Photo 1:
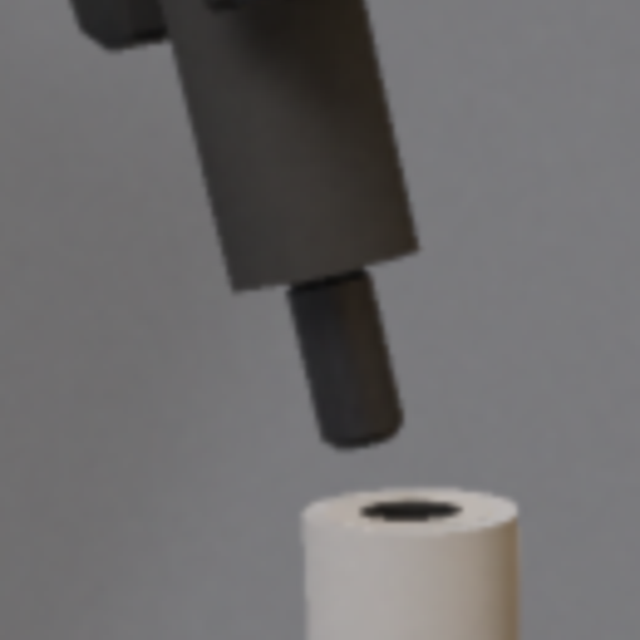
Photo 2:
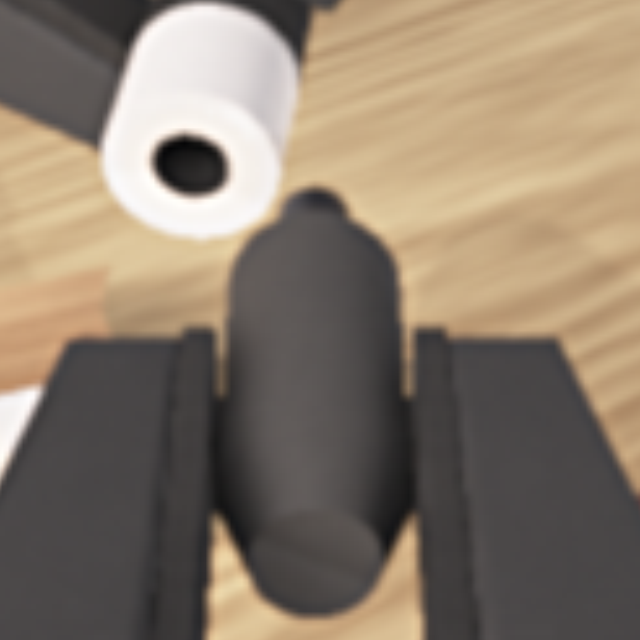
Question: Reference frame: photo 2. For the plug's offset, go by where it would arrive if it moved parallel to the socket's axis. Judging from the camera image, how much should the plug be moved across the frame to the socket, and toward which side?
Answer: 9.6 mm toward the left
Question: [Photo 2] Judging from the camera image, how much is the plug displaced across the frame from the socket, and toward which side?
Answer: 9.6 mm toward the right
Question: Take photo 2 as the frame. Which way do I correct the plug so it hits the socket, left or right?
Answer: left
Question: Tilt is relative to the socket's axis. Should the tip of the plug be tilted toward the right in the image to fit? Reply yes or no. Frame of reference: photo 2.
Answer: yes
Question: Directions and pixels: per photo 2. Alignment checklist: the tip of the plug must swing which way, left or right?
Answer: right
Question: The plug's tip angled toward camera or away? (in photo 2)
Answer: away
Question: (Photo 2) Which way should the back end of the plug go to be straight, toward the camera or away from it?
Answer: Away from the camera, by 10.2°.
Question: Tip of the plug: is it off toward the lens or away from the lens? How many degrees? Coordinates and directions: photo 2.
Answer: Away from the lens, 10.2°
